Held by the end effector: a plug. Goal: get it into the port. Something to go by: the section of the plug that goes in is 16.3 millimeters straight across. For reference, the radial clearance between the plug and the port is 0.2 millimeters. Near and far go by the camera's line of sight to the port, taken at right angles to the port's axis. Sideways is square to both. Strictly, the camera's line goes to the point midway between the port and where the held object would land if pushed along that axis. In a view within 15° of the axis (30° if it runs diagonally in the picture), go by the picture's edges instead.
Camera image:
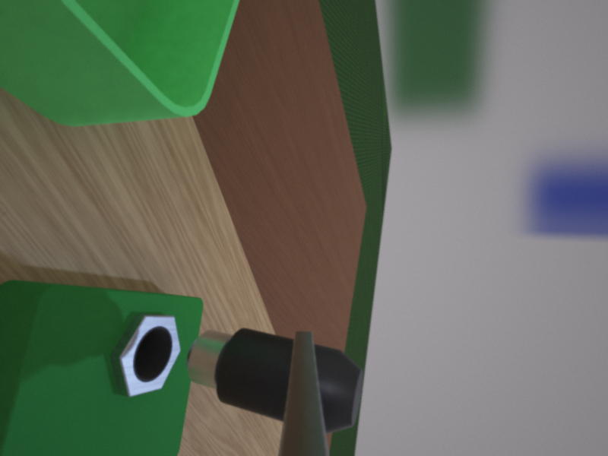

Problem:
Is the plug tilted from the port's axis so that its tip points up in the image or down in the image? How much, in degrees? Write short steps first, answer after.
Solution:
Tip at [197, 353]
50 mm back along its center line: [350, 395]
If it were straight, that would be at [351, 382]
The difference has a component of 12.9 px down in the image
At about 3.97 px/mm, that's 12.9 / 3.97 = 3.2 mm
Its tail end leans asin(3.2 / 50) = 4° that way, so its tip points up in the image
Final answer: up, 4°
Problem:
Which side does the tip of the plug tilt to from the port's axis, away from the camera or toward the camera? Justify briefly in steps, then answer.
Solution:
If it were straight, the plug would be seen about 57° from end-on
It's seen about 60° from end-on
Its tail end leans 60 - 57 = 3° away from the camera, so its tip points toward the camera
Final answer: toward
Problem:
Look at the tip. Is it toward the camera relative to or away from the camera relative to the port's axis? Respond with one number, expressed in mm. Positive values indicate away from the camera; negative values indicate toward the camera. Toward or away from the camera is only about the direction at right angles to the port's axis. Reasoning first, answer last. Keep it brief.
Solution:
Tip at [197, 353], port at [154, 353]
Gap along the axis ≈ 19.0 mm
Pushed straight in, it lands at [150, 345]
Its miss has a component of 5.6 px toward the camera
Scale that way ≈ 1.97 px/mm
Offset = 5.6 / 1.97 = 2.8 mm
Final answer: -2.8
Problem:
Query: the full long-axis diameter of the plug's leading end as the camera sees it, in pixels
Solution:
39 px
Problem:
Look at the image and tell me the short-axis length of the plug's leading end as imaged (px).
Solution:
18 px
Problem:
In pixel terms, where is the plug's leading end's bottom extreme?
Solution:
[191, 372]
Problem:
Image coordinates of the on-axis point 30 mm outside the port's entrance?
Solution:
[229, 368]
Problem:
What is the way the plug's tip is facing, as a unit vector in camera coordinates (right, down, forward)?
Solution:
[-0.94, -0.11, 0.32]
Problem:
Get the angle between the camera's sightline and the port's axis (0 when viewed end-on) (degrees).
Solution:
51°
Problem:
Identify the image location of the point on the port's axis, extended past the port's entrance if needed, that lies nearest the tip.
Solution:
[200, 362]
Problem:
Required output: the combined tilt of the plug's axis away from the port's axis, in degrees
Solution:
5°
